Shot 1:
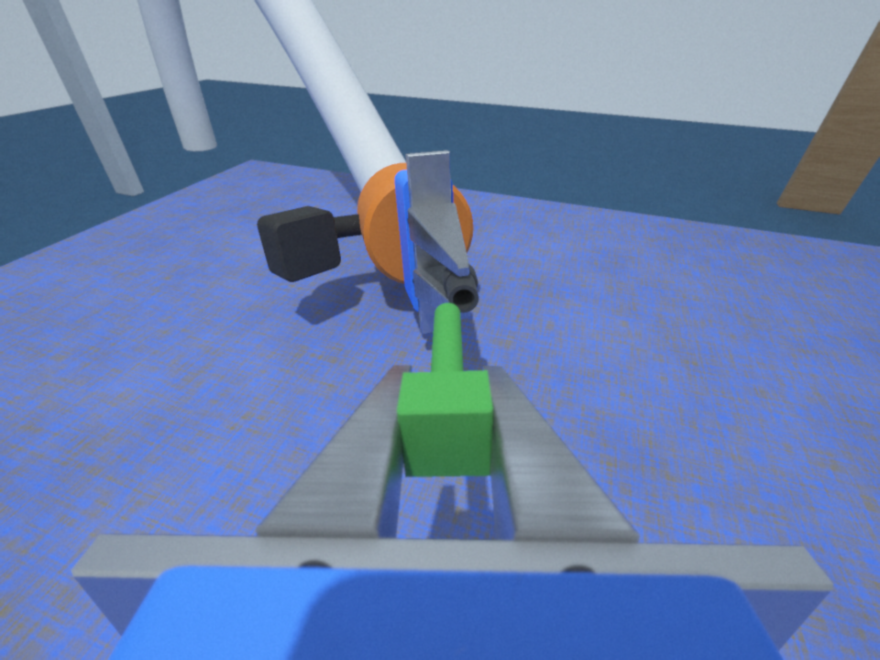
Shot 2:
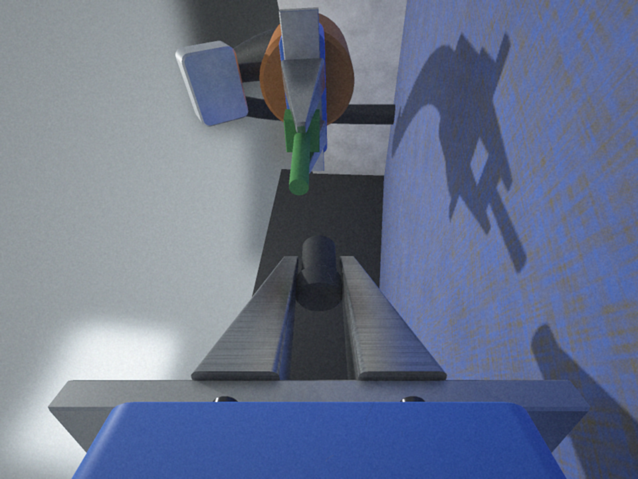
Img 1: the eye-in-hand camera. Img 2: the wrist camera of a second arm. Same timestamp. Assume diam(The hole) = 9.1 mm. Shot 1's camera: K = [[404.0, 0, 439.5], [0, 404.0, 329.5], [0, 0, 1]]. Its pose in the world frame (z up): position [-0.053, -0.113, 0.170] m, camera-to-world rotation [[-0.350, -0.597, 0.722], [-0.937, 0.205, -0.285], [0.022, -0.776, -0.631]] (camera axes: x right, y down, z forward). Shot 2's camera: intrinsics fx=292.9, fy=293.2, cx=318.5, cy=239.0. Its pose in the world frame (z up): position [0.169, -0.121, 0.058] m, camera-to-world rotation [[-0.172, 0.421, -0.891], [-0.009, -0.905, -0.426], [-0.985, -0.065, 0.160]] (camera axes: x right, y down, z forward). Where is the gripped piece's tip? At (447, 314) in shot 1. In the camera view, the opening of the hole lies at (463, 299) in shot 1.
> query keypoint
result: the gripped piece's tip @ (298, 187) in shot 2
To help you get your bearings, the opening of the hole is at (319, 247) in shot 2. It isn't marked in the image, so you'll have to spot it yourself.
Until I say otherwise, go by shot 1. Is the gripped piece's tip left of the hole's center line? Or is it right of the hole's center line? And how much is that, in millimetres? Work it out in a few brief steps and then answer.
Tip at (447, 314), hole at (463, 299)
Gap along the axis ≈ 29.4 mm
Pushed straight in, it lands at (443, 280)
Its miss has a component of 16.8 px left
Scale that way ≈ 2.48 px/mm
Offset = 16.8 / 2.48 = 6.8 mm
So: 6.8 mm left
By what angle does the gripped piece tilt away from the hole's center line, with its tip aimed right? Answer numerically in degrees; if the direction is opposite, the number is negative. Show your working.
Tip at (447, 314)
50 mm back along its center line: (446, 416)
If it were straight, that would be at (459, 417)
The difference has a component of 12.1 px left
At about 4.4 px/mm, that's 12.1 / 4.4 = 2.7 mm
Its back end leans asin(2.7 / 50) = 3° that way, so its tip points right
So: 3
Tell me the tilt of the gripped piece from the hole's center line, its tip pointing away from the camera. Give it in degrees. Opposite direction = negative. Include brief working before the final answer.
Tip at (447, 314)
50 mm back along its center line: (446, 416)
If it were straight, that would be at (459, 417)
The difference has a component of 2.0 px towards the camera
At about 3.35 px/mm, that's 2.0 / 3.35 = 0.6 mm
Its back end leans asin(0.6 / 50) = 1° that way, so its tip points away from the camera
So: 1
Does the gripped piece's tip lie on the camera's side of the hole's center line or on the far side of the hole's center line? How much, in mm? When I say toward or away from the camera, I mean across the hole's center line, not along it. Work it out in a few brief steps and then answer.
Shot 1: tip at (447, 314), hole at (463, 299)
Shot 2: tip at (298, 187), hole at (319, 247)
Let g be the gap along the axis, d the offset away from shot 1's camera, and s the offset to the right in shot 1
s ≈ -6.8 mm
In shot 1 it looks 3.9 mm out along the axis: 0.44 g + 0.9 d + 0.04 s = 3.9
In shot 2 it looks 26.3 mm out along the axis: 0.71 g - 0.08 d - 0.7 s = 26.3
Solving: g = 29.2 mm, d = -9.7 mm
So: 9.7 mm to the camera's side
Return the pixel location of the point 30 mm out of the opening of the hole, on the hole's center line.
(471, 336)
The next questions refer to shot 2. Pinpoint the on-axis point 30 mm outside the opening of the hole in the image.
(319, 201)
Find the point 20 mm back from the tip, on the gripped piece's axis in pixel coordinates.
(300, 162)
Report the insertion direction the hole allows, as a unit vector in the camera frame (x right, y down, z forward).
[0.00, 0.69, -0.72]
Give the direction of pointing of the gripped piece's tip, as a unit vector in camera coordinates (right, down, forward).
[0.01, 0.73, -0.69]
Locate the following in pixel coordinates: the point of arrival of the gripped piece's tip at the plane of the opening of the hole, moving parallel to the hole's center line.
(294, 232)
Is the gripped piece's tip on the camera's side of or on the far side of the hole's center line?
camera's side
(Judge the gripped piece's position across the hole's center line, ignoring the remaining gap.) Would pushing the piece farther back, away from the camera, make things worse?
No
